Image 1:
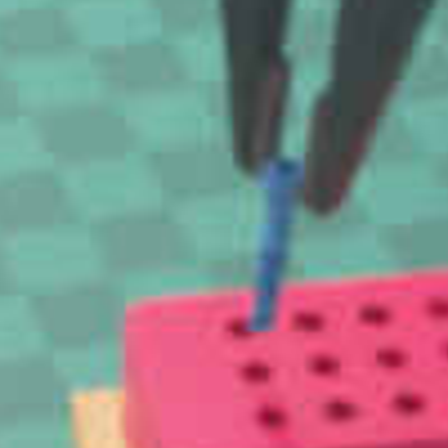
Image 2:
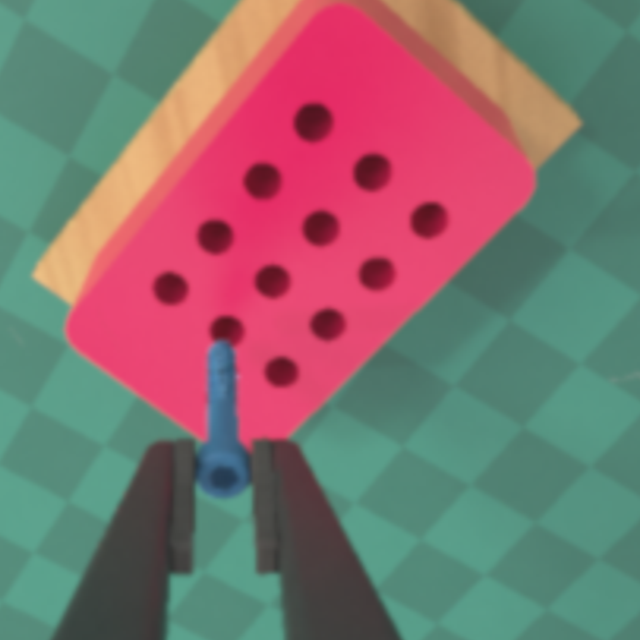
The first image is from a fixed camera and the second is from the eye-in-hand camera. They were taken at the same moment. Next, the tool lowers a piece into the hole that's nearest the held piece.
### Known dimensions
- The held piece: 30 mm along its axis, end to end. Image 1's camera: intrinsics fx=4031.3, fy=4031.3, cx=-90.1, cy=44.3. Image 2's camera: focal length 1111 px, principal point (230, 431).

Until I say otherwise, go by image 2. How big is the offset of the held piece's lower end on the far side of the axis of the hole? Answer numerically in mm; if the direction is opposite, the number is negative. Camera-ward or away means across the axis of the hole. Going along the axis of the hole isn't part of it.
-0.8

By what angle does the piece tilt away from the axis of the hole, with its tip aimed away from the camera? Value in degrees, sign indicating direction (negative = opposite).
1

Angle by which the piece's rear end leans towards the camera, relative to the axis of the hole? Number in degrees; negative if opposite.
1

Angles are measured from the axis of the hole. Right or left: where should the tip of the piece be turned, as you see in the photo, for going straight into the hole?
right

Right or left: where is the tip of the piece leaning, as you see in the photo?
left
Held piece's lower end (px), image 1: (262, 325)
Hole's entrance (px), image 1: (256, 372)
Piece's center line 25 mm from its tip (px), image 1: (282, 193)
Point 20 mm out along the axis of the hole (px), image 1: (262, 264)
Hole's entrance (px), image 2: (227, 331)
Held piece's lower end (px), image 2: (221, 354)
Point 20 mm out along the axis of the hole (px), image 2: (215, 403)
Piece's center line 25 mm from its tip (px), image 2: (223, 455)
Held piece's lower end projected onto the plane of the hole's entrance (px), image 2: (226, 326)
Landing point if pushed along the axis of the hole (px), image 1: (259, 369)

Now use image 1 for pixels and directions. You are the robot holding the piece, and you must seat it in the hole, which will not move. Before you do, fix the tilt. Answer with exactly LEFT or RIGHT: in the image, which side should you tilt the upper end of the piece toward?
LEFT

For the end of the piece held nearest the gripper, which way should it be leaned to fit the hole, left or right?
left
